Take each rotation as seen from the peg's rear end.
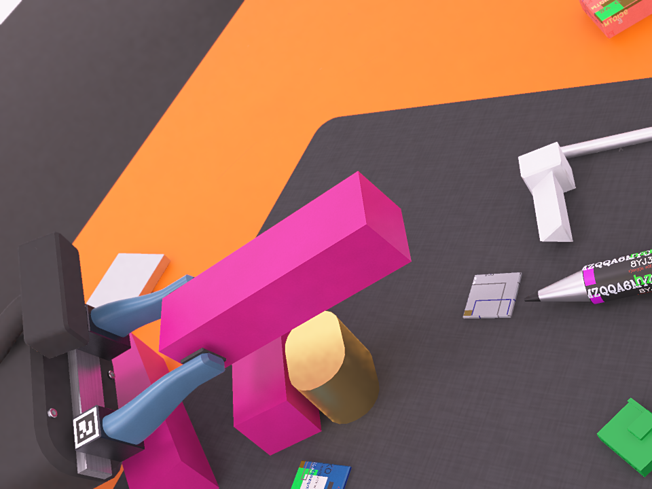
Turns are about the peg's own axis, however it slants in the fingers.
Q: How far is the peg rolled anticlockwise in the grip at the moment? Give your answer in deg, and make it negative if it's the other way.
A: 12
